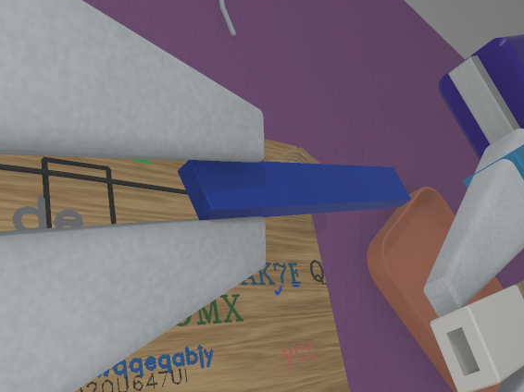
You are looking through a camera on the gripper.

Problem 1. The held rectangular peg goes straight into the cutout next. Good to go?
No. Tilt the held rectangular peg's back end 9° farther from the camera, pivoting on its tip. Roll it 6° clockwise, as seen from its back end. Shift the held rectangular peg 34 mm down in the image and 3 mm closer to the camera. Then guide it straight in.
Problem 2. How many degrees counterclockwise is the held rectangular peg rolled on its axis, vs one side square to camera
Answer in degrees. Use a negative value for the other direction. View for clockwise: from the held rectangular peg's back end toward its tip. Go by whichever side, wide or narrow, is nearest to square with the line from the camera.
+32
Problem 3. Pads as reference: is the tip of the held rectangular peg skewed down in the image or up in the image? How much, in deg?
0°
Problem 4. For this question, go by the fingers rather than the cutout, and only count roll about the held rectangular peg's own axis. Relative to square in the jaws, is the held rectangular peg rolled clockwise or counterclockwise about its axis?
Counterclockwise
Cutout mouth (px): (462, 351)
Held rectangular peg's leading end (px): (397, 187)
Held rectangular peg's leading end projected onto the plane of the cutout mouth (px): (398, 186)
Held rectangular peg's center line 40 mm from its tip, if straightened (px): (223, 205)
